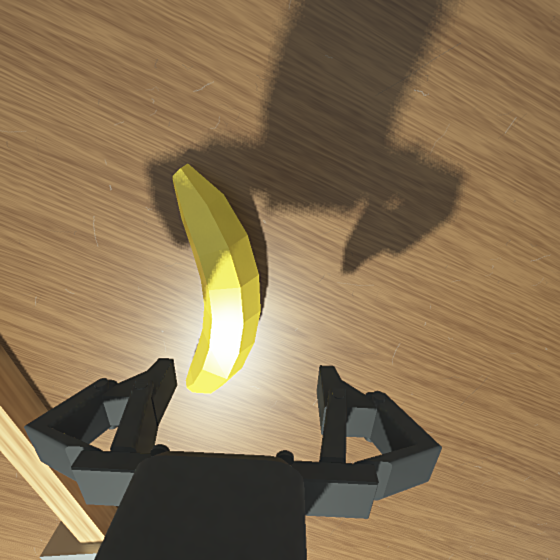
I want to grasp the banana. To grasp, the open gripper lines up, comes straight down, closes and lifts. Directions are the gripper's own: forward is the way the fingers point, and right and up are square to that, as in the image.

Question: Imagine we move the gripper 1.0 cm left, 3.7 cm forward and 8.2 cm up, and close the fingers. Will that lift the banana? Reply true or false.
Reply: false
